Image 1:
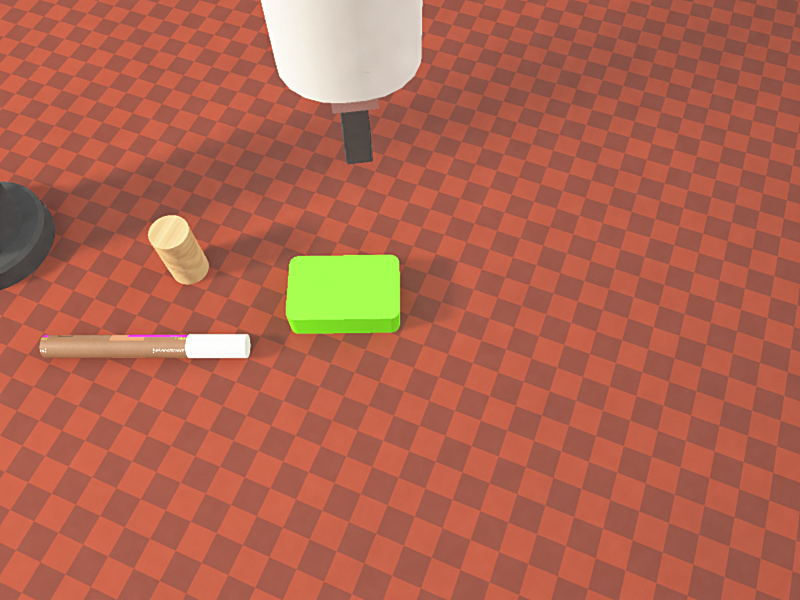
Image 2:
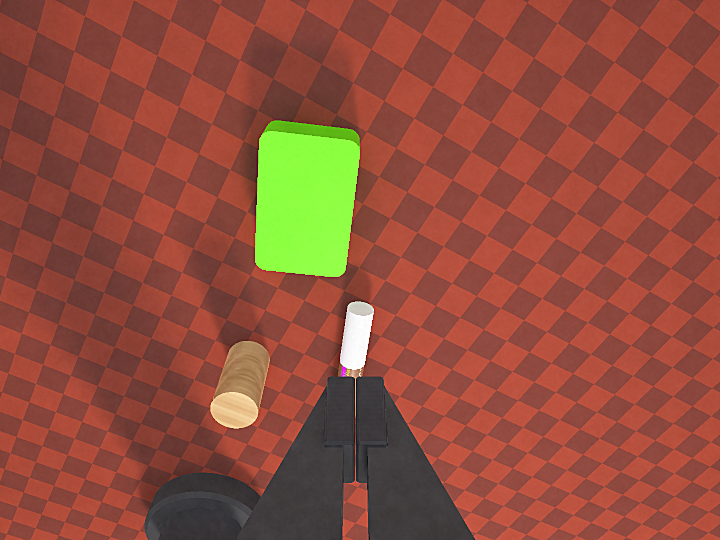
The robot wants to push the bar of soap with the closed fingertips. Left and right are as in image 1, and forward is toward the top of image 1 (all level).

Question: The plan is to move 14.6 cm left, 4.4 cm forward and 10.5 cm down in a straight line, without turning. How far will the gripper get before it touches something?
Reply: All the way
